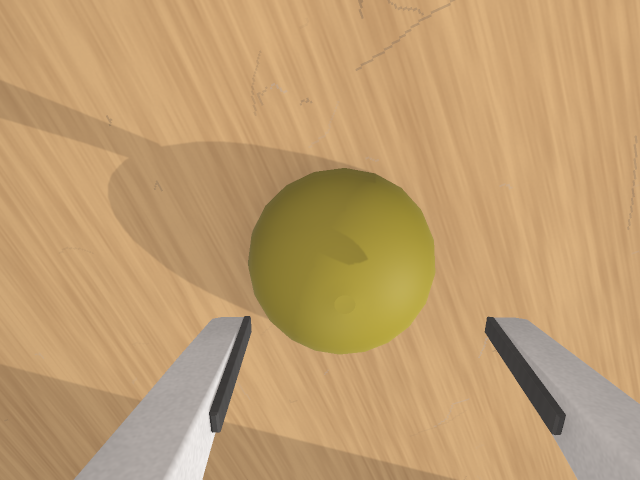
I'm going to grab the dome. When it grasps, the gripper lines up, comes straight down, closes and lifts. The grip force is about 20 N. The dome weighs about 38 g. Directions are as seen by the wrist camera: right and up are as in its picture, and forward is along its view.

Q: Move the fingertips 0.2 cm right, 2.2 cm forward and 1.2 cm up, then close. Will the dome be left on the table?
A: Yes

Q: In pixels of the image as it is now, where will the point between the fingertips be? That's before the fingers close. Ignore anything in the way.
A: (367, 267)
